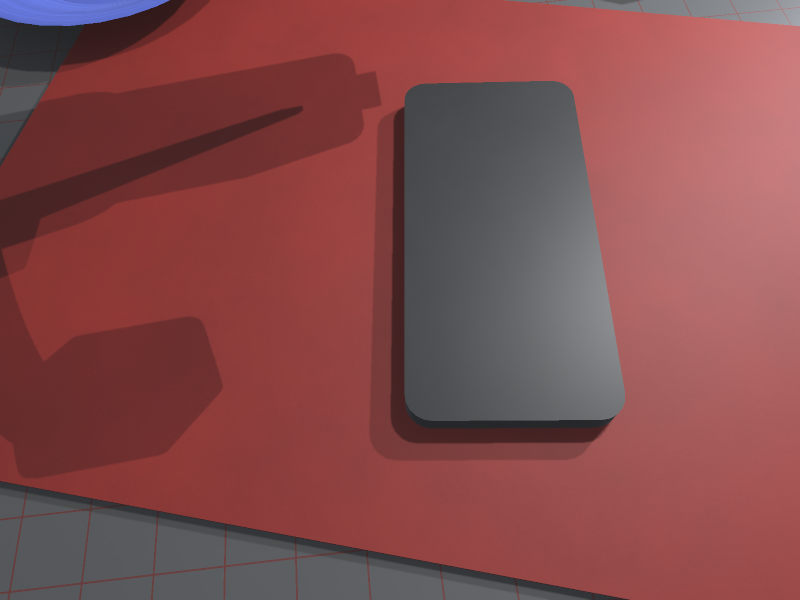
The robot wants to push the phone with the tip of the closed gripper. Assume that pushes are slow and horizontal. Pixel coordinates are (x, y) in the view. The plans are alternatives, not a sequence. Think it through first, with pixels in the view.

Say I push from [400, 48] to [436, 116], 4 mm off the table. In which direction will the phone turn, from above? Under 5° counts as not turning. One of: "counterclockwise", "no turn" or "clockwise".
Center of mass: [498, 232]
Looking along the push, its line passes 1 mm left of the center of mass.
That leaves almost no lever to turn it.
Answer: no turn

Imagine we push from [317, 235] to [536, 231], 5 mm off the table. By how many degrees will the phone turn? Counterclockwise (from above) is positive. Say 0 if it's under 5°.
Center of mass: [498, 232]
The line of the push goes through the center of mass.
That leaves almost no lever to turn it.
Answer: 0

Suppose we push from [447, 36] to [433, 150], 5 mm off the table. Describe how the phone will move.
Center of mass: [498, 232]
Looking along the push, its line passes 30 mm right of the center of mass.
Pushing on the right turns it counterclockwise.
Answer: It slides, and turns counterclockwise by about 10° (seen from above).

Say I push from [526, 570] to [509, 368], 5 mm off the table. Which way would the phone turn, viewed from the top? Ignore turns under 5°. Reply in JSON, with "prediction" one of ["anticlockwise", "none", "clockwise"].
Center of mass: [498, 232]
The line of the push goes through the center of mass.
That leaves almost no lever to turn it.
Answer: {"prediction": "none"}

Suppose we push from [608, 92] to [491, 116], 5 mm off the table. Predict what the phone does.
Center of mass: [498, 232]
Looking along the push, its line passes 62 mm right of the center of mass.
Pushing on the right turns it counterclockwise.
Answer: It slides, and turns counterclockwise by about 20° (seen from above).

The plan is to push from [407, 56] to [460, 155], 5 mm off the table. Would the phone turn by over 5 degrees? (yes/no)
Center of mass: [498, 232]
Looking along the push, its line passes 1 mm left of the center of mass.
That leaves almost no lever to turn it.
Answer: no

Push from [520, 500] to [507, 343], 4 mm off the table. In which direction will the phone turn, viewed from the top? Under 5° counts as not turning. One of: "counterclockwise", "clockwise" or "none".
Center of mass: [498, 232]
The line of the push goes through the center of mass.
That leaves almost no lever to turn it.
Answer: none

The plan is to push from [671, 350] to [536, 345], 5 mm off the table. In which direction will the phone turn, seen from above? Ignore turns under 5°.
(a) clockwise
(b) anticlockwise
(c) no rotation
Center of mass: [498, 232]
Looking along the push, its line passes 49 mm left of the center of mass.
Pushing on the left turns it clockwise.
Answer: a
